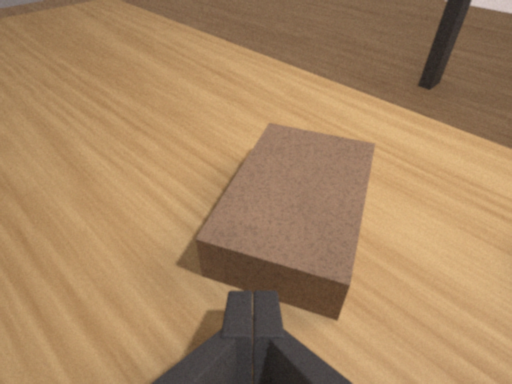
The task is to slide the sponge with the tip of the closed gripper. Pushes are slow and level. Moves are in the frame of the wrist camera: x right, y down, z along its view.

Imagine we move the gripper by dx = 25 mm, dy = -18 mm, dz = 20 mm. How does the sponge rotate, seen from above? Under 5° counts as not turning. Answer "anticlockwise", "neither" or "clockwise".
anticlockwise

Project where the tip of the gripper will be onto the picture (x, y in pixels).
(307, 262)

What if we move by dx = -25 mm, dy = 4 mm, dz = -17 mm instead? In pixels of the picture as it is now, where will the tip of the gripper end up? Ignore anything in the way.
(182, 349)

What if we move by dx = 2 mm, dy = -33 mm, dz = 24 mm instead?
(257, 229)
